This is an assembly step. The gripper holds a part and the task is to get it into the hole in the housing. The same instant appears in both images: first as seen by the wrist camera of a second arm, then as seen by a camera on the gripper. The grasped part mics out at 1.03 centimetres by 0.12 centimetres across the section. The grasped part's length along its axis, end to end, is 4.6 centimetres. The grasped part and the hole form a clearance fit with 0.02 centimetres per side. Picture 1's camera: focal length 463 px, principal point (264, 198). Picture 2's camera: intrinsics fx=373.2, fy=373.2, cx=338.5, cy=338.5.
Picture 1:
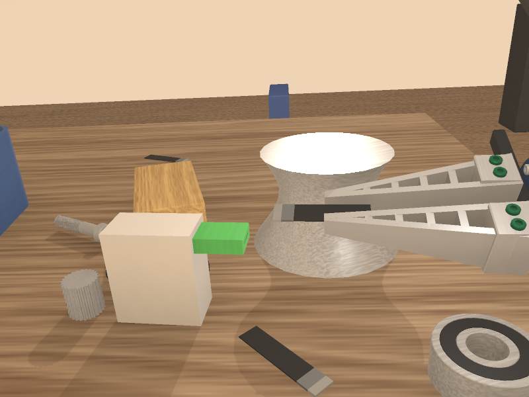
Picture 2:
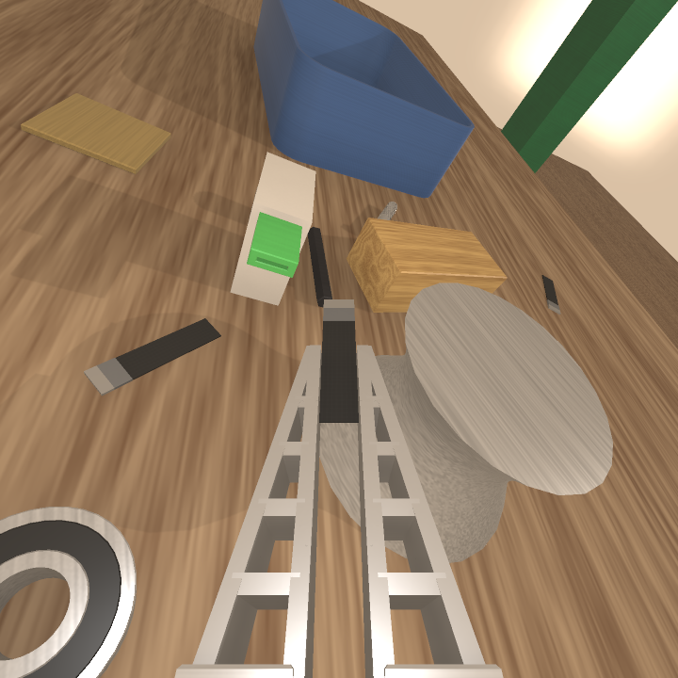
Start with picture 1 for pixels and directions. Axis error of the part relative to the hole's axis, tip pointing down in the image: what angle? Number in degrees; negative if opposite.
+1

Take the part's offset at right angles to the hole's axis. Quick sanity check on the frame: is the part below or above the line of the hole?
Above

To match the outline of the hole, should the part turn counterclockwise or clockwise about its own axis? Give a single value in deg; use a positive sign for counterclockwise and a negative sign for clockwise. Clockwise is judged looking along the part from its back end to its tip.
-23

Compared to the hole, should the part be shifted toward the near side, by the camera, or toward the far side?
Toward the near side, 21 mm.
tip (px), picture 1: (273, 212)
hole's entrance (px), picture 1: (246, 238)
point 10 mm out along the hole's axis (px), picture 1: (268, 238)
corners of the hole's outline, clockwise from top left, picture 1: (248, 231), (248, 234), (244, 245), (244, 242)
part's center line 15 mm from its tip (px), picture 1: (304, 212)
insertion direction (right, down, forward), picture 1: [-0.99, -0.01, 0.14]
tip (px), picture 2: (338, 300)
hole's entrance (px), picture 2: (272, 264)
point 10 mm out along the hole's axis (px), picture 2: (268, 283)
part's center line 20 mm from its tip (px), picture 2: (338, 345)
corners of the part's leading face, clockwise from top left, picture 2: (323, 299), (354, 299), (354, 302), (323, 302)
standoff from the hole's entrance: 9 mm
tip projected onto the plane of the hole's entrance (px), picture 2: (338, 282)
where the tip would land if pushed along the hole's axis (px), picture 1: (254, 212)

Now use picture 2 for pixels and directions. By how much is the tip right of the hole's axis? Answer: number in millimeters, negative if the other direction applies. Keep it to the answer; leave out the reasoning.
+24
